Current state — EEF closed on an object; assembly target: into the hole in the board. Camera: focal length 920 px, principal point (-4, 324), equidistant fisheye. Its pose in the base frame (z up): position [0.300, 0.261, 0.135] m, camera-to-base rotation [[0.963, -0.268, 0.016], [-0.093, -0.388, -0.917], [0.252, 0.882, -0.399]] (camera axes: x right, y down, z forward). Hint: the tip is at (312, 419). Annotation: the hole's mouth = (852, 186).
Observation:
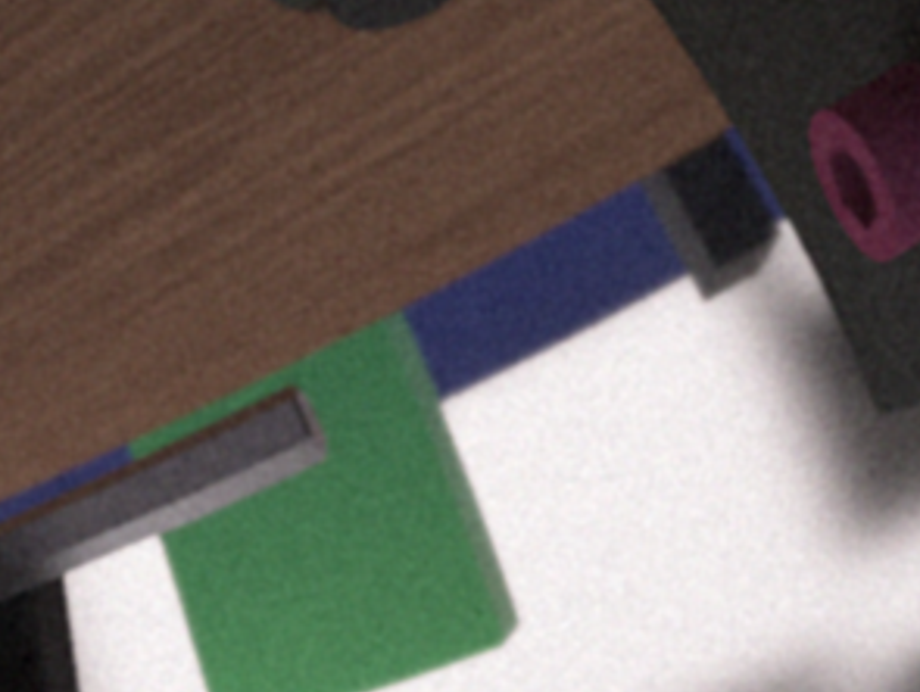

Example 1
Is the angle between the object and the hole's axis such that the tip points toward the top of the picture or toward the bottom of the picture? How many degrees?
Up, 2 degrees
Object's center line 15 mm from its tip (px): (139, 500)
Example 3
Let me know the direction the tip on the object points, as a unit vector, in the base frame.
[0.88, 0.48, -0.04]
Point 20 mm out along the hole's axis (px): (626, 313)
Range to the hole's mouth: 7.2 cm
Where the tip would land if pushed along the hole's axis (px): (829, 151)
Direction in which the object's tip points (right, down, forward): [0.79, -0.45, -0.41]
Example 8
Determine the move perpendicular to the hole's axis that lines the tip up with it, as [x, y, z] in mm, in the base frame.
[-0.2, 0.4, 3.1]
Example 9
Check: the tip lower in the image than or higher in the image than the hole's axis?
Higher
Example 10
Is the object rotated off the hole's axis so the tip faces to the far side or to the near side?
Far side
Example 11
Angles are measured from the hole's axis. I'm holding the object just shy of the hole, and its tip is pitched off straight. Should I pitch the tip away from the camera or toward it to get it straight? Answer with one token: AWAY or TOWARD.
TOWARD
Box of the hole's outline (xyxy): [828, 144, 877, 228]
